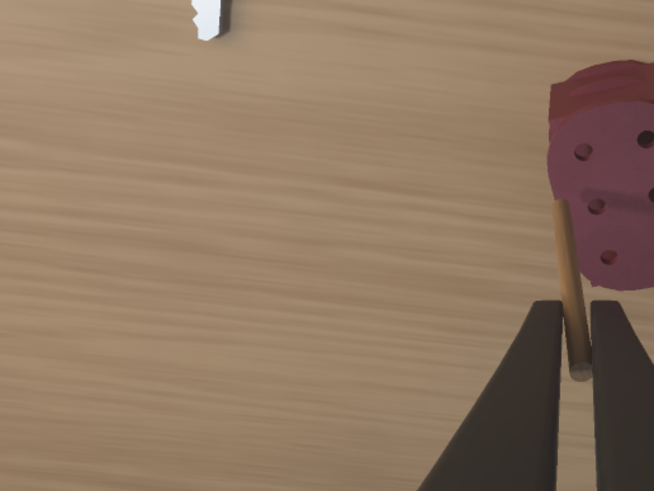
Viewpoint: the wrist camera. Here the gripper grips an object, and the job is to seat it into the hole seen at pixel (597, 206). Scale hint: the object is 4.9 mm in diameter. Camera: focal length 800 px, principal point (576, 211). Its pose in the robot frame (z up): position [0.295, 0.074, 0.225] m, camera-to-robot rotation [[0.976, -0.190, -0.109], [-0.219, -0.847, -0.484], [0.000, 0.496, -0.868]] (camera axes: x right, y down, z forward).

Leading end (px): (561, 206)
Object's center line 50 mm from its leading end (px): (575, 323)
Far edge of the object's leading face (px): (561, 214)
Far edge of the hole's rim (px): (596, 214)
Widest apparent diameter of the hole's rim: 19 px
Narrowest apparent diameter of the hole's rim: 16 px
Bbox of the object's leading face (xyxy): [551, 198, 570, 214]
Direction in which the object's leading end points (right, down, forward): [-0.08, -0.50, 0.87]
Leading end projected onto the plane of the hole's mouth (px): (561, 191)
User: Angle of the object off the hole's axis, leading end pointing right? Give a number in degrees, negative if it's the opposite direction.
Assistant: -4.5
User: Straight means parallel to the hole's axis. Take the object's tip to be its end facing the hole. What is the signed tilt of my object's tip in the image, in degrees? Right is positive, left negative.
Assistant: -4.5°
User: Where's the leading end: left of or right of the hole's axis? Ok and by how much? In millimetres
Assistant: Left, 10 mm
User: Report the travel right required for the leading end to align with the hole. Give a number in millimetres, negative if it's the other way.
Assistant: 10
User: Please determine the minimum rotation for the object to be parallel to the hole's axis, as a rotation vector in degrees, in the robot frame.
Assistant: [-1, -4, 0]
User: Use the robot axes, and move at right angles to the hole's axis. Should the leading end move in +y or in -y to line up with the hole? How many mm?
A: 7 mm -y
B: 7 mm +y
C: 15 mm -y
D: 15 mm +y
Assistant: A
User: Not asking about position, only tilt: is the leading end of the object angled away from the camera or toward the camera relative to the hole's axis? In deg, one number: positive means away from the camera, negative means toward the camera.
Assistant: -0.1
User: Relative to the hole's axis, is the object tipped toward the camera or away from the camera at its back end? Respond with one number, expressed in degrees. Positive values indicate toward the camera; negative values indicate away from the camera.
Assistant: -0.1
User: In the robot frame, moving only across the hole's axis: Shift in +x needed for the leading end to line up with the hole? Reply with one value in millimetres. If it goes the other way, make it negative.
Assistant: 8
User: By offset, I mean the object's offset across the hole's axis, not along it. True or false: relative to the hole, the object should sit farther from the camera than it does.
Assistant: True
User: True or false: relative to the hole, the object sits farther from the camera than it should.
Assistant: False
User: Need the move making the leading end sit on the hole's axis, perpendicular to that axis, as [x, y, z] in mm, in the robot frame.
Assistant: [8.5, -6.9, 0.0]
